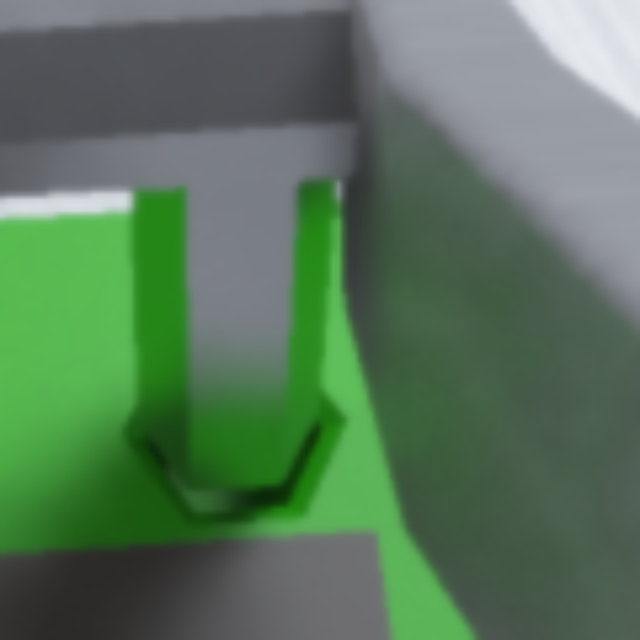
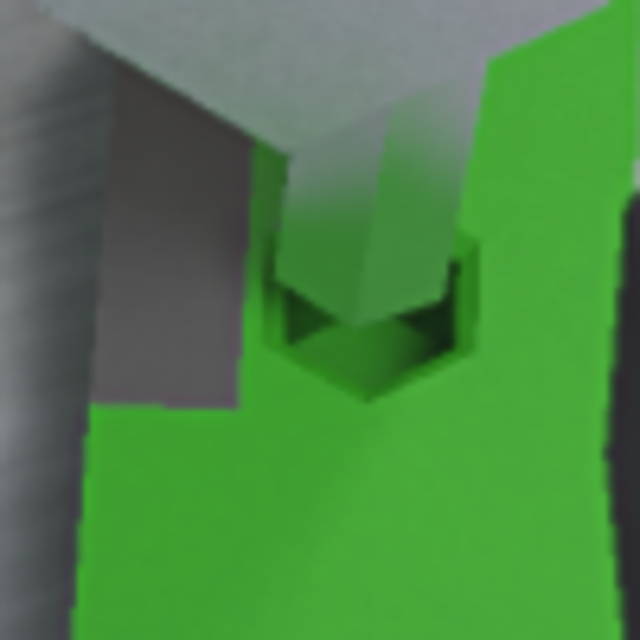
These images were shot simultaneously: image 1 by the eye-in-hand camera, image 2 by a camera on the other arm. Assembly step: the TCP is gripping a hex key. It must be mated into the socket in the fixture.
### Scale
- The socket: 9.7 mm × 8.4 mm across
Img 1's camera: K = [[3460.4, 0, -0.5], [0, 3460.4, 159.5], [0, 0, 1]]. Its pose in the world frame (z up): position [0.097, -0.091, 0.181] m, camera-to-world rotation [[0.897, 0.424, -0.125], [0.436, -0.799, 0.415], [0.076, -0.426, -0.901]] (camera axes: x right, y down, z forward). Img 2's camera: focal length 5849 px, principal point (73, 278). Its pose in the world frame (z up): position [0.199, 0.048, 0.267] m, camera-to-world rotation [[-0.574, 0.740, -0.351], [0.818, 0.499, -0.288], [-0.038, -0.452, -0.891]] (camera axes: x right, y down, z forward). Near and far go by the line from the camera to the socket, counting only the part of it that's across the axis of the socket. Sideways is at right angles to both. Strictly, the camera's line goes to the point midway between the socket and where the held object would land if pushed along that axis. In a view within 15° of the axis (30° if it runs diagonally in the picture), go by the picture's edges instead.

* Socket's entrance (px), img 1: (235, 427)
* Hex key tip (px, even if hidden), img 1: (228, 420)
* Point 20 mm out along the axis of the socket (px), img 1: (293, 276)
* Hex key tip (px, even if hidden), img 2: (361, 253)
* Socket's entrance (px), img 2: (371, 292)
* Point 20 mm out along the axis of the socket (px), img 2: (374, 94)
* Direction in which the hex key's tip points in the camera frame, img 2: [-0.05, 0.55, 0.83]
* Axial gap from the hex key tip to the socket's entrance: 2.6 mm
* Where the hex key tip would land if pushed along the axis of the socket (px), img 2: (361, 277)
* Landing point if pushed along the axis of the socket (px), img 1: (221, 437)
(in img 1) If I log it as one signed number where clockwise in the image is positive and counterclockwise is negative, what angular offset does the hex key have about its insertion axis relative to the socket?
3°
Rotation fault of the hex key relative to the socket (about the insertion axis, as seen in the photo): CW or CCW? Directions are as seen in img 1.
CW
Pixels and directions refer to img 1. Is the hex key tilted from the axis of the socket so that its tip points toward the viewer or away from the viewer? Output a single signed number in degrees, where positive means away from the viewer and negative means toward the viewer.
-1
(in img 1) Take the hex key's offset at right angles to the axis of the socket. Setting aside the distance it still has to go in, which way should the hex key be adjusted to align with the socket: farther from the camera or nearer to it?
Farther
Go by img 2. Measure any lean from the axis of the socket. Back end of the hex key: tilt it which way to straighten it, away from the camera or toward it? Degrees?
Toward the camera, 7°
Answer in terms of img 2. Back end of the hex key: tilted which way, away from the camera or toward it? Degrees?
Away from the camera, 7°
